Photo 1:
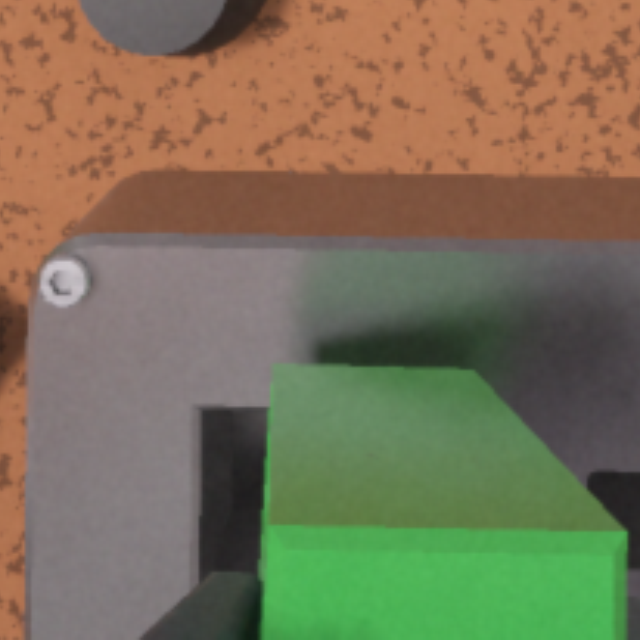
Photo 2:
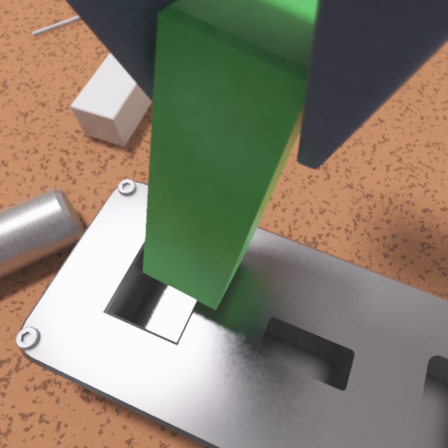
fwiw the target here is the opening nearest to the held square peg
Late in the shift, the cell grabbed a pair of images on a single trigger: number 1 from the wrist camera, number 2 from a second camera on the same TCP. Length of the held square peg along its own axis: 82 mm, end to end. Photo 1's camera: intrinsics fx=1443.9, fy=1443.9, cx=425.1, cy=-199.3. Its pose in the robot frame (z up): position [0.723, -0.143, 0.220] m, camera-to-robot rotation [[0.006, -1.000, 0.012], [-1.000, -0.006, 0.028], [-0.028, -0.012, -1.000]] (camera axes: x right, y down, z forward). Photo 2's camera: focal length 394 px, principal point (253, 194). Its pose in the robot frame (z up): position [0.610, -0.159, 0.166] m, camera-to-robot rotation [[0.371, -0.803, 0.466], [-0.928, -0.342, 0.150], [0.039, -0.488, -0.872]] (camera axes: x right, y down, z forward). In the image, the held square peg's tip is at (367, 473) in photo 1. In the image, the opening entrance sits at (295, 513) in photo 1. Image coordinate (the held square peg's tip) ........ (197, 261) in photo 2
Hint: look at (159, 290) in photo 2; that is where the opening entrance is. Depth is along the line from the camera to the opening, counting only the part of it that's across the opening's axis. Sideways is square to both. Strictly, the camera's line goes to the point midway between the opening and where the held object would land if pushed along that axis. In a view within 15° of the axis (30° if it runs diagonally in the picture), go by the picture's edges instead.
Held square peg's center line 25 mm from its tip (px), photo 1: (382, 524)
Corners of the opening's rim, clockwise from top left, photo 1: (199, 413), (394, 417), (392, 614), (197, 609)
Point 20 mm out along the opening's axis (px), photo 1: (274, 598)
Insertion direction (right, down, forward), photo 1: [0.03, 0.01, 1.00]
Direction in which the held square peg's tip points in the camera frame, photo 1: [-0.10, 0.24, 0.97]
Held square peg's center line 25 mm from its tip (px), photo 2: (210, 215)
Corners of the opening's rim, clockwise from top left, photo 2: (145, 244), (210, 270), (176, 341), (106, 310)
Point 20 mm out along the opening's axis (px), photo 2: (148, 270)
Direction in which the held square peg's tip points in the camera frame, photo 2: [-0.24, 0.61, 0.75]
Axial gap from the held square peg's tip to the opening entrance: 12 mm
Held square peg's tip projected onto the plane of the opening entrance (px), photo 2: (200, 272)
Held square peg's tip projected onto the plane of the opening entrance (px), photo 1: (373, 432)
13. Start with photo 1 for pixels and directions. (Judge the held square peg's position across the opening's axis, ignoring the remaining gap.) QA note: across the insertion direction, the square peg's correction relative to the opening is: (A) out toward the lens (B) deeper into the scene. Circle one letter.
B
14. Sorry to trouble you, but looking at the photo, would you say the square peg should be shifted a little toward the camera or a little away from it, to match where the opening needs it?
away
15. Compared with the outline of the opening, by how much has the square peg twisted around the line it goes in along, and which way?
Clockwise, 2°.
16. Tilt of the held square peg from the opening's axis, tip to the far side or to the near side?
Far side
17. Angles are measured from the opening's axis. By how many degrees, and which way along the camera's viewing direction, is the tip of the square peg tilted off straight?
15° away from the camera
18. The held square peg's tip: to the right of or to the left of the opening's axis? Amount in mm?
Right, 8 mm
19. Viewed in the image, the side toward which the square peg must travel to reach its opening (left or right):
Left
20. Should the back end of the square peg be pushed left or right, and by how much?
Left, 5°
